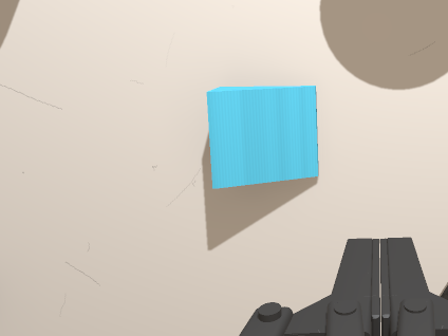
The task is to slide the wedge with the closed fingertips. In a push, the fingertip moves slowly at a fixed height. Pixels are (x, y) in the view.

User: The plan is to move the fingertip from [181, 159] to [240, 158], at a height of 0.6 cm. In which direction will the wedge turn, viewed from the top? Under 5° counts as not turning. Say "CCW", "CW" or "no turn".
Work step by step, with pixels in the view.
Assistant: In the view, it goes mostly right.
The center of mass is at [254, 134].
The push's line passes below the center of mass.
Pushing right, below the center of mass, turns it counterclockwise.
Answer: CCW
